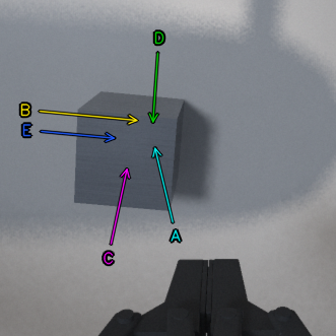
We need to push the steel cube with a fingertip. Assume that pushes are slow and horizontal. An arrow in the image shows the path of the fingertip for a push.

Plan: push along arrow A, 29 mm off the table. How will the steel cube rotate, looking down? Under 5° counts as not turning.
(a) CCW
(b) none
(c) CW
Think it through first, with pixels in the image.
The push goes from (172, 222) to (155, 148).
In the image, it goes mostly up.
The center of mass is at (133, 147).
The push's line passes right of the center of mass.
Pushing up, right of the center of mass, turns it counterclockwise.
Answer: a
